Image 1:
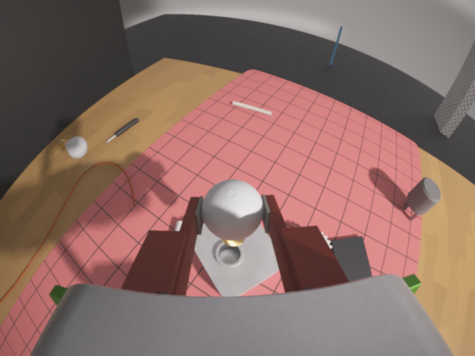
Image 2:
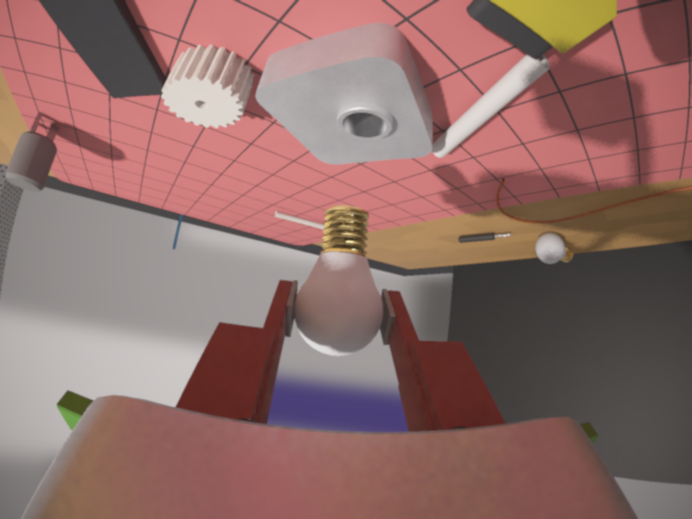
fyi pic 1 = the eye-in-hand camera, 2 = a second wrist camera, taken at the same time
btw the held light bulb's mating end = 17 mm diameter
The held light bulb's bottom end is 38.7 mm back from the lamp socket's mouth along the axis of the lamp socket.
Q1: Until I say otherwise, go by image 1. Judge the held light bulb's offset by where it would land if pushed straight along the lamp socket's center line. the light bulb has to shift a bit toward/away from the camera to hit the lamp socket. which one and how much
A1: toward, 2.1 mm
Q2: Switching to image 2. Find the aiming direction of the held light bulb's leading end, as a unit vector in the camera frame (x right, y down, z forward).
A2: [0.09, -0.98, 0.19]
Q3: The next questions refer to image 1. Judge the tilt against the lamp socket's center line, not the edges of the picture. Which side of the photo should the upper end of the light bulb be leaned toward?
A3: The right.
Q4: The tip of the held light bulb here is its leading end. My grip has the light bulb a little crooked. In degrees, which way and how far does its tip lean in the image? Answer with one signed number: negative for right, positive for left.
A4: -2°
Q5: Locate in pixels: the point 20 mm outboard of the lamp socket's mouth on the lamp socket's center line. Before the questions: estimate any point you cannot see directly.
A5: [229, 246]
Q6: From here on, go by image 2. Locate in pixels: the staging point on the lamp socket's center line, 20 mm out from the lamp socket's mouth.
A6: [359, 167]
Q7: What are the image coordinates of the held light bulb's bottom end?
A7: [347, 212]
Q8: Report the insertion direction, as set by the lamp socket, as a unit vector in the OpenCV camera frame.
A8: [0.12, -0.97, 0.19]
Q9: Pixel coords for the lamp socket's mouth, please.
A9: [364, 125]
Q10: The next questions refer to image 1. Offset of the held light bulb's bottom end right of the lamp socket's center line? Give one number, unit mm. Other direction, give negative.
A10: 2.1
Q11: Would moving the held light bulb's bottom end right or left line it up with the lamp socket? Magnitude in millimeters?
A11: left, 2.1 mm
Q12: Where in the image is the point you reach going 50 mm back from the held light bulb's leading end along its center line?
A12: [232, 196]
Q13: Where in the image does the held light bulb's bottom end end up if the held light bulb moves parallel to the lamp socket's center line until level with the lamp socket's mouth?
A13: [232, 251]
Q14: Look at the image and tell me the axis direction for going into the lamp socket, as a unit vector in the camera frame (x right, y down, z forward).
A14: [-0.04, 0.59, 0.81]
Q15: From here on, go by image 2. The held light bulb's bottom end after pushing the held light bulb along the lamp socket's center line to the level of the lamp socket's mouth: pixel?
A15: [358, 127]
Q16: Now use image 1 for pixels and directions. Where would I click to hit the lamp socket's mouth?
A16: [229, 253]
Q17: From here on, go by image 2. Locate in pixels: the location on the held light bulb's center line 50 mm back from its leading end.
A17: [335, 349]
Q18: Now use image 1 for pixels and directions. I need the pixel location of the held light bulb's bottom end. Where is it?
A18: [233, 235]
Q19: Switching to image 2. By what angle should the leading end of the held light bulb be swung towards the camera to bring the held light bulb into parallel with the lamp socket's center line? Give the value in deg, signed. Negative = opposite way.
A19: 0
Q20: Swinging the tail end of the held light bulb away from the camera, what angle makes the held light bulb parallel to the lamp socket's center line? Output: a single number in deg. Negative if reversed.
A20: 0
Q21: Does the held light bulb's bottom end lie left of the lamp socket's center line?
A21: yes
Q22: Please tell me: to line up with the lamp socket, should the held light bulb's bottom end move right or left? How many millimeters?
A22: right, 2.4 mm
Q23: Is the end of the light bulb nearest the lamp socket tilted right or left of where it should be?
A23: left
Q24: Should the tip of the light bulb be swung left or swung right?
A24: It should be swung right.
